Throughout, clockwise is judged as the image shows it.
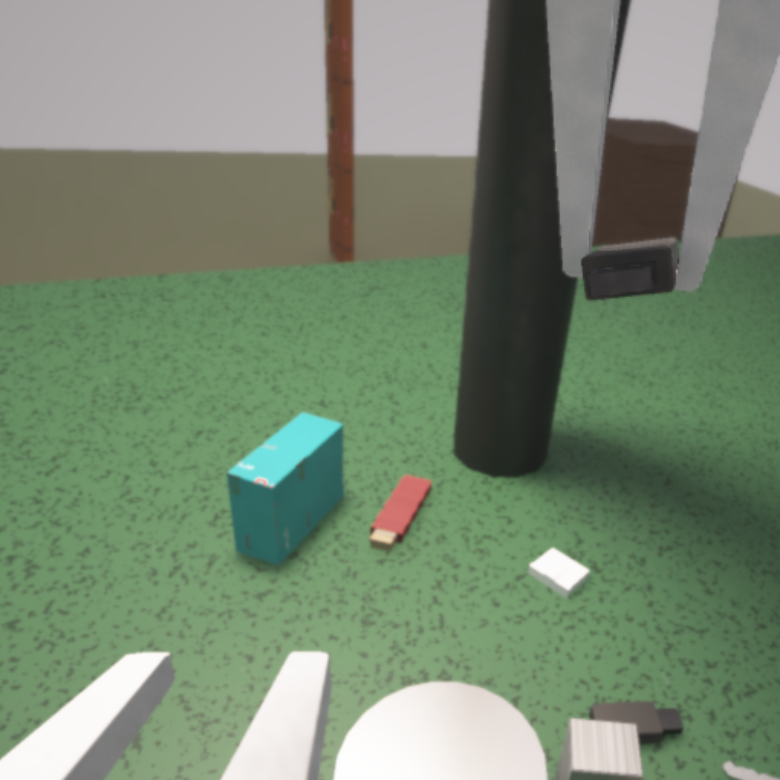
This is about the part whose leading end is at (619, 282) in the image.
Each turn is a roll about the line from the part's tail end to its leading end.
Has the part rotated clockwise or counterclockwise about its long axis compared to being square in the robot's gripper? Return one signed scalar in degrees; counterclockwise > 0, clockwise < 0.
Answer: 13

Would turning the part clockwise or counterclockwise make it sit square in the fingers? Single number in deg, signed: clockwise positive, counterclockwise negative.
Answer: 13
